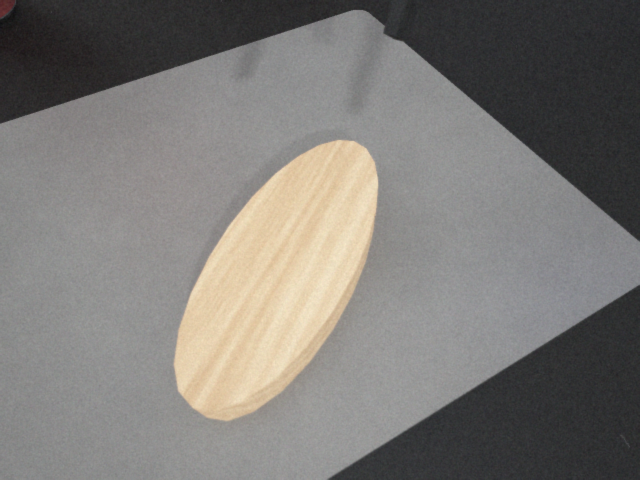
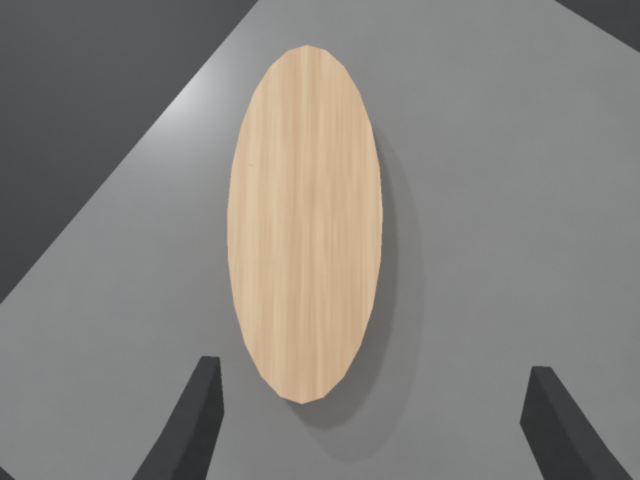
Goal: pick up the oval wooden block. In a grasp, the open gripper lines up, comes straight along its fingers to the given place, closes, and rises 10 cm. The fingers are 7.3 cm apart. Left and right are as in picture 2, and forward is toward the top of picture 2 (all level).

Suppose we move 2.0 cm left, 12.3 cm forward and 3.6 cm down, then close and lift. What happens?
The fingers miss it, and close on air.

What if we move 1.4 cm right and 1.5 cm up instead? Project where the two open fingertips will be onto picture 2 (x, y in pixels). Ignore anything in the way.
(274, 392) and (618, 403)

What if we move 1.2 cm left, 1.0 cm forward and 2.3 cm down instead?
(198, 344) and (452, 352)

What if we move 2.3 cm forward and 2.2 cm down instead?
(240, 298) and (492, 305)

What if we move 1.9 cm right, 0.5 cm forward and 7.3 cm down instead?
(313, 355) and (506, 361)

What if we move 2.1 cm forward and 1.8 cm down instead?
(237, 303) and (496, 310)

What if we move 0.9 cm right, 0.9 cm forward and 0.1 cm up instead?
(258, 350) and (562, 359)

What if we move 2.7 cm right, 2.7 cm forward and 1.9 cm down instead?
(332, 283) and (590, 290)

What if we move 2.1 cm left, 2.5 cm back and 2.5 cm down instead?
(163, 468) and (422, 478)
